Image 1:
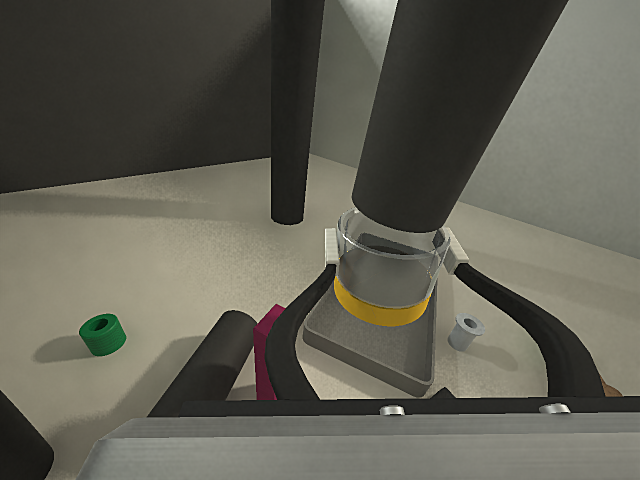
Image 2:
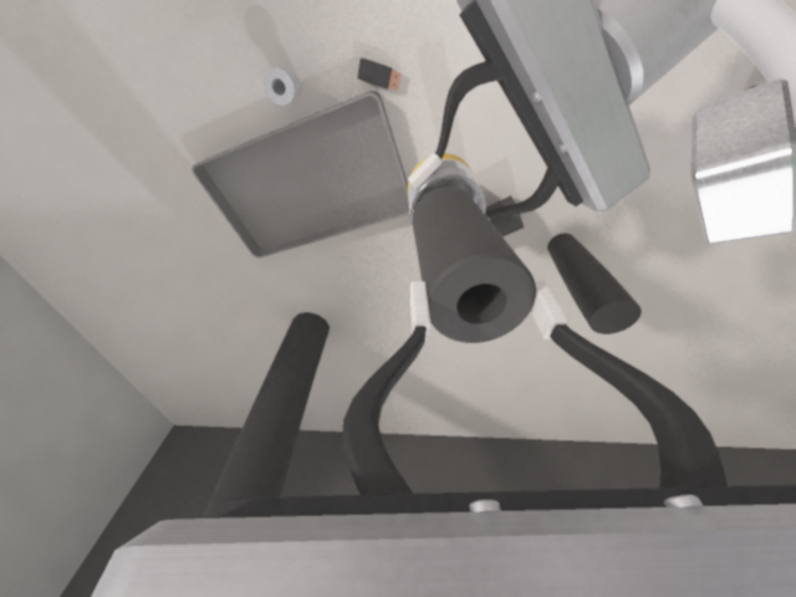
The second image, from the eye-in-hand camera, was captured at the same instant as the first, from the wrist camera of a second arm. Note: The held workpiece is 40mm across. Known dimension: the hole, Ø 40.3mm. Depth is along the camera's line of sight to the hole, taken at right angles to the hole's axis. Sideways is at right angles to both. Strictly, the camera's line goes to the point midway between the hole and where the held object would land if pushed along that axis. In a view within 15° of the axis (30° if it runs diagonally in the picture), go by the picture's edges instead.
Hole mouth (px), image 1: (391, 225)
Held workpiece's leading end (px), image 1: (397, 204)
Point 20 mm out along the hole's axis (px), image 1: (400, 181)
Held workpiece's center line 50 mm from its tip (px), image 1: (452, 60)
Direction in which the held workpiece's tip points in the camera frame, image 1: [-0.13, 0.77, 0.62]
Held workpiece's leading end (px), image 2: (445, 220)
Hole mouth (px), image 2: (448, 212)
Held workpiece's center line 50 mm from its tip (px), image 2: (460, 257)
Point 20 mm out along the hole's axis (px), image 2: (452, 228)
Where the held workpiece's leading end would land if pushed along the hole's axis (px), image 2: (443, 213)
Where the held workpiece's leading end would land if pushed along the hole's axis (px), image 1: (393, 222)

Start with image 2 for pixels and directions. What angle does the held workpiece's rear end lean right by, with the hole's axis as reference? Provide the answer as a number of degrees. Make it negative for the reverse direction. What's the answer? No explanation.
3

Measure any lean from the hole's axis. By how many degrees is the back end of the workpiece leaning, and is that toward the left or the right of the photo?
3°, toward the right.

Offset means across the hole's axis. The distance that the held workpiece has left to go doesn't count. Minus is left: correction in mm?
3.1 mm

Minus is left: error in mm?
-3.1 mm

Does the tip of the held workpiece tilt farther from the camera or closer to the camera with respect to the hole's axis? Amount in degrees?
Farther, 8°

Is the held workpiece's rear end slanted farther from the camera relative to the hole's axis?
No
